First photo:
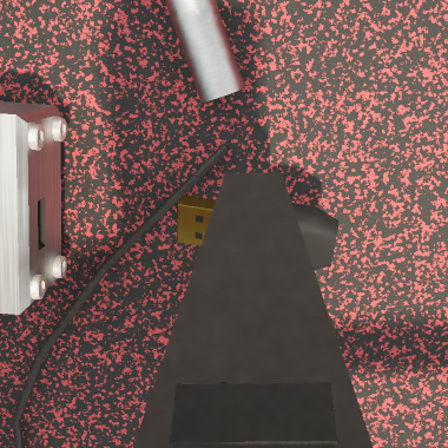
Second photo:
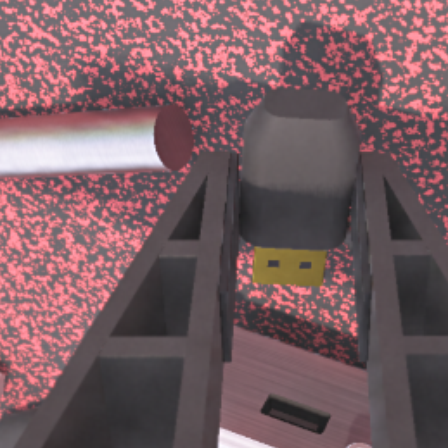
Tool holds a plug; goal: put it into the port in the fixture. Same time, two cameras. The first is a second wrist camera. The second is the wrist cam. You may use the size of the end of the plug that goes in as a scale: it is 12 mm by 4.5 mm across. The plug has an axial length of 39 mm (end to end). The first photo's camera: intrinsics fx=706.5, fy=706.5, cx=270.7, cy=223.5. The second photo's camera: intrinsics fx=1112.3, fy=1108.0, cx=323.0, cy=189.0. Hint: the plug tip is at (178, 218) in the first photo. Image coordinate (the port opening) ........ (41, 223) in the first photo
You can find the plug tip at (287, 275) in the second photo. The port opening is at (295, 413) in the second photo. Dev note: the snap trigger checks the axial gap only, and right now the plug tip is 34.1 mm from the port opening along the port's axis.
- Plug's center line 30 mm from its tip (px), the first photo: (297, 237)
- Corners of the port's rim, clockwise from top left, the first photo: (37, 201), (45, 196), (45, 245), (38, 251)
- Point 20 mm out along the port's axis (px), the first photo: (121, 229)
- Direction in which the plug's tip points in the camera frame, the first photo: [-0.99, -0.16, 0.06]
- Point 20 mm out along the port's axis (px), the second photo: (299, 343)
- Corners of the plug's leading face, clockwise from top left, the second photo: (252, 263), (322, 267), (322, 287), (251, 284)
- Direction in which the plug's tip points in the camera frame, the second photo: [-0.09, 0.69, 0.72]
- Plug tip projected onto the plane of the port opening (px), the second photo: (282, 400)
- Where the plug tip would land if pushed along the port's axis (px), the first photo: (44, 208)
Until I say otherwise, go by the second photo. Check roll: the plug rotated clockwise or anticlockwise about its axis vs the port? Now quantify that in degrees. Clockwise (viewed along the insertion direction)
Anticlockwise, 23°
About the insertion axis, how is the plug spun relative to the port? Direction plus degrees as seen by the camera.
CCW 23°
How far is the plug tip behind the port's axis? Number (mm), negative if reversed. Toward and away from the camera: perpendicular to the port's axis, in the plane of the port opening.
+3
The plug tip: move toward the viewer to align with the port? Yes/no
Yes
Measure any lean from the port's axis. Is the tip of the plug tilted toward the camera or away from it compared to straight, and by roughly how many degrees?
Away from the camera, 5°
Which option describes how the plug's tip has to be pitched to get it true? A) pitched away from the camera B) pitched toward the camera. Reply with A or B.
B
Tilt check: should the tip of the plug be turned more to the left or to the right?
right
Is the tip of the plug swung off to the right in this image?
No.
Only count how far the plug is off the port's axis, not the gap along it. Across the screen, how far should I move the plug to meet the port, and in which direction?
3 mm to the right
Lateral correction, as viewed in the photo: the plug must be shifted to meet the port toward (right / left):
Right
